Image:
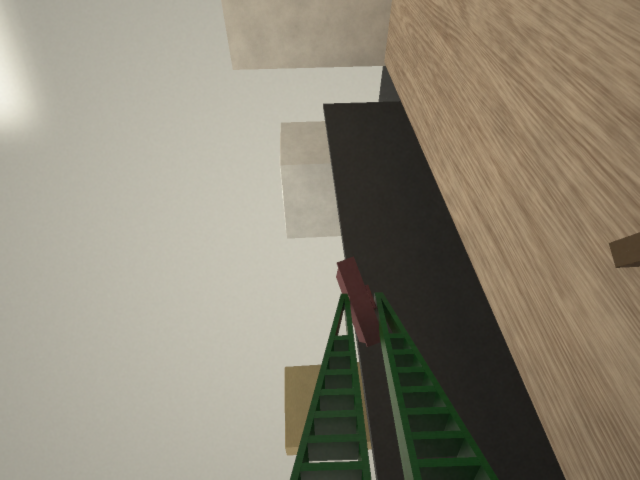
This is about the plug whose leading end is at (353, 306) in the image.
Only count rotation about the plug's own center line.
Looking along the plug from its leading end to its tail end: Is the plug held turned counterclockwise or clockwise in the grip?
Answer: Clockwise
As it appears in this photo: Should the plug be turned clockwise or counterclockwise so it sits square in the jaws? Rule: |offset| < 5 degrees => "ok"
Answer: Clockwise
